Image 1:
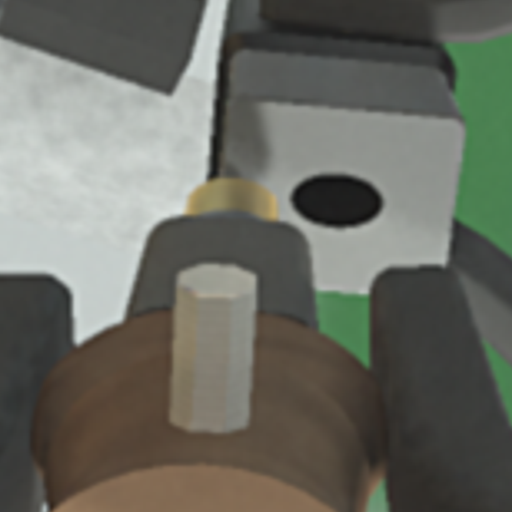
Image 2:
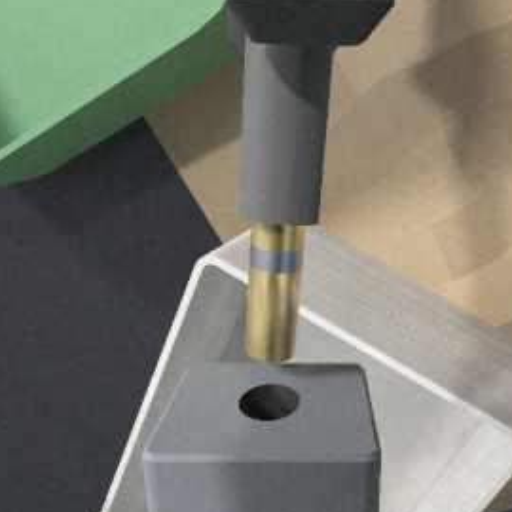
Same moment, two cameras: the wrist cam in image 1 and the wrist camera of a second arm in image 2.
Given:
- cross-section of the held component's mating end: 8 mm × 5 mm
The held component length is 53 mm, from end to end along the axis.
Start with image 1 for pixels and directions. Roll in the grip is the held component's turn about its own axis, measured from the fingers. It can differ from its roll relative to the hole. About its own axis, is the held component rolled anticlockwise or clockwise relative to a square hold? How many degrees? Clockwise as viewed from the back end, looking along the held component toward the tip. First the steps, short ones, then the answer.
Across its tip, its midline runs from (189,202) to (275,206)
Square in the fingers, that would run from (189,205) to (275,203)
So it's rolled about 4° clockwise
Answer: 4° clockwise

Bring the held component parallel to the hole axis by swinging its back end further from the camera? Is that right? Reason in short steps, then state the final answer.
Tip at (232,204)
30 mm back along its center line: (218,365)
If it were straight, that would be at (214,403)
The difference has a component of 37.4 px nearer to the camera
At about 14.35 px/mm, that's 37.4 / 14.35 = 2.6 mm
Its back end leans asin(2.6 / 30) = 5° that way, so its tip points further from the camera
Answer: Yes

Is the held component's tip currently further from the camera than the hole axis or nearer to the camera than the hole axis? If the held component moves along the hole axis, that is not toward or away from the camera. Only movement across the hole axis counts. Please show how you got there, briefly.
Image 1: tip at (232,204), hole at (336,201)
Image 2: tip at (270,350), hole at (269,401)
Let g be the gap along the axis, d the offset away from image 1's camera, and s the offset to the right in image 1
s ≈ -9.1 mm
In image 1 it looks -0.8 mm out along the axis: 0.41 g + 0.91 d + 0.1 s = -0.8
In image 2 it looks 5.1 mm out along the axis: 0.92 g - 0.02 d - 0.39 s = 5.1
Solving: g = 1.7 mm, d = -0.6 mm
Answer: Nearer
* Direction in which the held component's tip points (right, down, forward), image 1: [-0.02, -0.18, 0.98]
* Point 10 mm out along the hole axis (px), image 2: (266,288)
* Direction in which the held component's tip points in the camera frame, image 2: [-0.09, 0.92, 0.39]
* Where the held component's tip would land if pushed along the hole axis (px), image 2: (270,366)
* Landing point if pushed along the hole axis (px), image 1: (233,196)
